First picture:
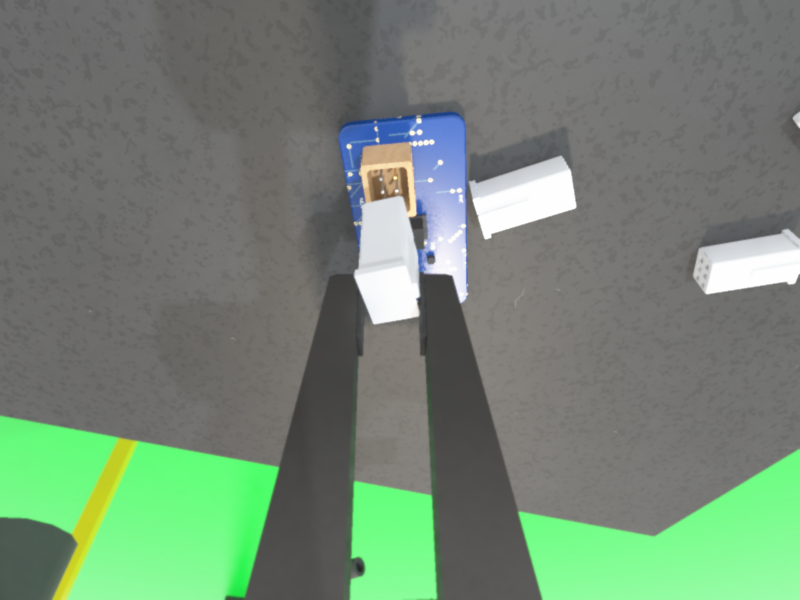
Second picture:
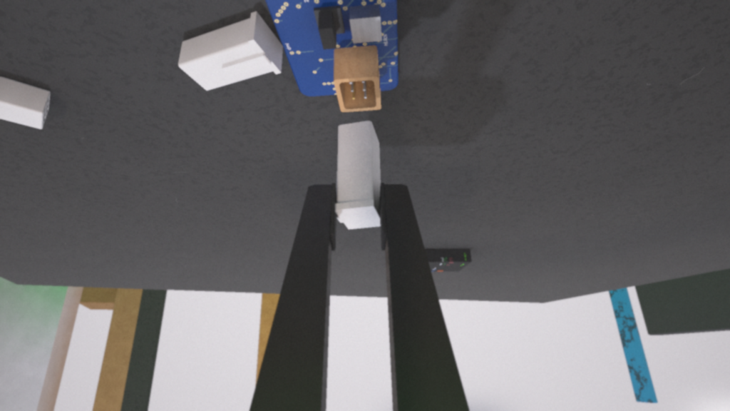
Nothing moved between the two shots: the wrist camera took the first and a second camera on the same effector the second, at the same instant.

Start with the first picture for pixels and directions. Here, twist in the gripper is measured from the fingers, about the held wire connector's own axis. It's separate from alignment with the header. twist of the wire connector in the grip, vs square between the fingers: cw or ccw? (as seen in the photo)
ccw
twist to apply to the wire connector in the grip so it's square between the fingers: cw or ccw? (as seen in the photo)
cw
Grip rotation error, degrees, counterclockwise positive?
+14°
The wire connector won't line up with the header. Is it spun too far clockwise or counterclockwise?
It's spun 8° too far counterclockwise.
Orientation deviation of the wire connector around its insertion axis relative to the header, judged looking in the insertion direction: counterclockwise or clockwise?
counterclockwise
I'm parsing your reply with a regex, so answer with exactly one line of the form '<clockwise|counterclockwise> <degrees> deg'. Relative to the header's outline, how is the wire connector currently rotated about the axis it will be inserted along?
counterclockwise 8 deg
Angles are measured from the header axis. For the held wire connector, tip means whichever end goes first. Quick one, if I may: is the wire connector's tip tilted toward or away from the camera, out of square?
Toward
